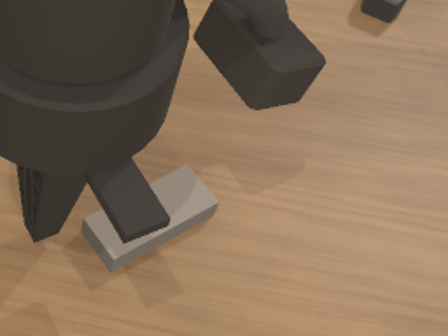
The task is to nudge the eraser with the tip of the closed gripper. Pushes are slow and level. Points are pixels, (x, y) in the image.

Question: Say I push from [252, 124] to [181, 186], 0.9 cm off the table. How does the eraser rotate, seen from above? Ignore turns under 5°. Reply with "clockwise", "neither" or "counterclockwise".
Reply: neither
